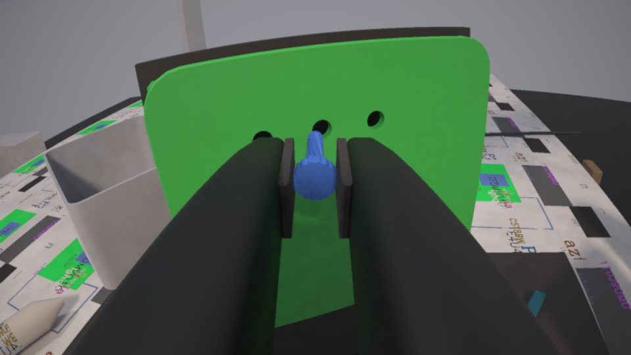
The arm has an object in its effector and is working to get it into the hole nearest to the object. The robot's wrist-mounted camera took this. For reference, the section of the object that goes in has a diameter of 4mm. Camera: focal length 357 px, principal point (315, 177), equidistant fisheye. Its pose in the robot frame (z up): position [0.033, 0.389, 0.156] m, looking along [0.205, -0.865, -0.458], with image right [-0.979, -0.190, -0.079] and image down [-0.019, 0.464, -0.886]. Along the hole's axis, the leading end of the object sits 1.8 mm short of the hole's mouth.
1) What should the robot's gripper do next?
Tilt the object's rear end 18° right and 6° up in the image, pivoting on its tip. Shift the object 2.5 mm right and 1.4 mm up in the image. Then guide it straight in.
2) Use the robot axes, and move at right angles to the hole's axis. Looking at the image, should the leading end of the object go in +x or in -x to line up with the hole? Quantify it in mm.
-x, 2.2 mm
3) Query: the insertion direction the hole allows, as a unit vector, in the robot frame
[0.49, -0.87, 0.00]
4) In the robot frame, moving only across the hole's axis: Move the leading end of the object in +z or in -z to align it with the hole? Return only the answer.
+z
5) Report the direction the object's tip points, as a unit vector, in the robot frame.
[0.18, -0.98, 0.08]
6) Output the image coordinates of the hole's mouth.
(322, 129)
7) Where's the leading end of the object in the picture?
(315, 137)
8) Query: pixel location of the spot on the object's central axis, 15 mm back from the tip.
(315, 167)
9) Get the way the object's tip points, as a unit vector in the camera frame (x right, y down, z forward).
[0.00, -0.53, 0.85]
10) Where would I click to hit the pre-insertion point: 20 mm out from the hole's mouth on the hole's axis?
(352, 157)
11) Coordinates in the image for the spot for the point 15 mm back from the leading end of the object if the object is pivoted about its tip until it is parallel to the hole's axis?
(336, 159)
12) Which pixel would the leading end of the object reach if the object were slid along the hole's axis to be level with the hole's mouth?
(313, 135)
